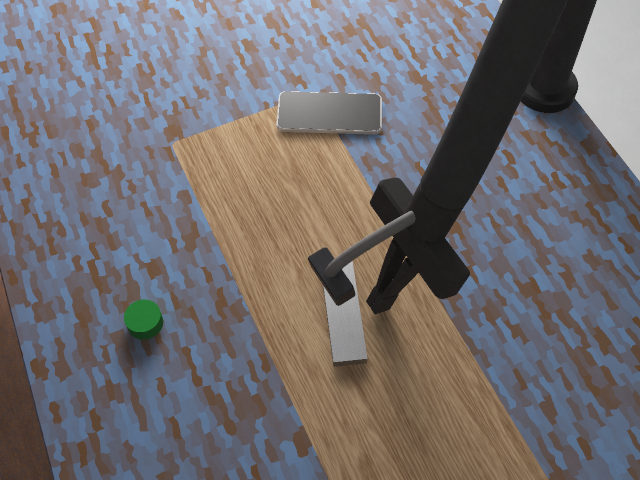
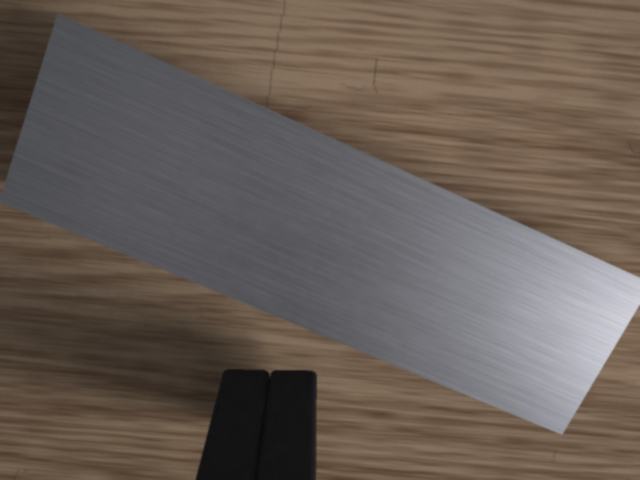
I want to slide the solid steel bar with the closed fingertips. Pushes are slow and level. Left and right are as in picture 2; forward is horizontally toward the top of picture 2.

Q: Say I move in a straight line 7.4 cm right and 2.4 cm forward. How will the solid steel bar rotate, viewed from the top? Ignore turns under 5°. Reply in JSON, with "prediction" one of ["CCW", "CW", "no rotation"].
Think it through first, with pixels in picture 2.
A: The push goes from (271, 404) to (576, 313).
In picture 2, it goes mostly right.
The center of mass is at (332, 238).
The push's line passes below the center of mass.
Pushing right, below the center of mass, turns it counterclockwise.
Answer: {"prediction": "CCW"}

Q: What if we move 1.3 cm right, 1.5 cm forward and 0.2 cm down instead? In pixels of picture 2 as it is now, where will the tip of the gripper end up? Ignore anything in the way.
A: (323, 344)
